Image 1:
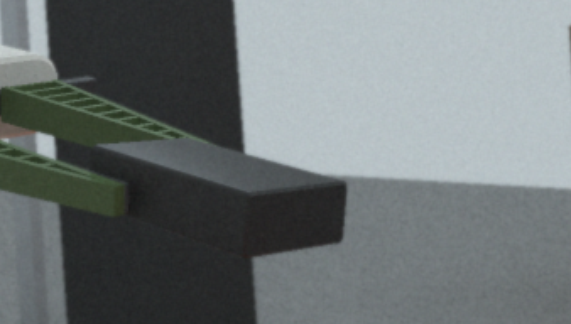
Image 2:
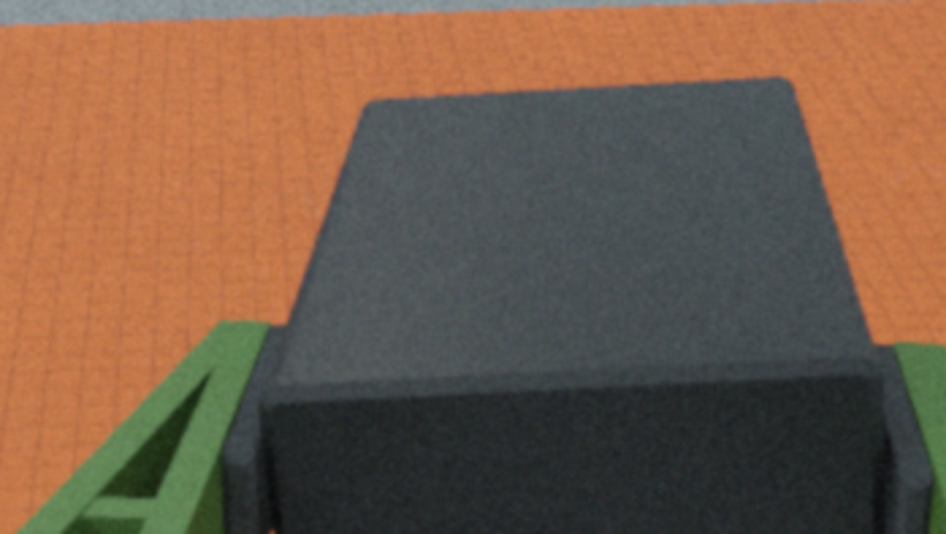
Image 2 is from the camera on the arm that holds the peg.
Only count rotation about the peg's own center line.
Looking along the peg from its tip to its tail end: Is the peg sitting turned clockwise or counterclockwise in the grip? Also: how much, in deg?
clockwise, 5°
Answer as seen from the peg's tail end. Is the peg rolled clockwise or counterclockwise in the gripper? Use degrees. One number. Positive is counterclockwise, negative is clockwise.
+5
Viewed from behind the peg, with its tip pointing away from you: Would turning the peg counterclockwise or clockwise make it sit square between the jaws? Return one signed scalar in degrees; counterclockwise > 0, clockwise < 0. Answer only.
-5
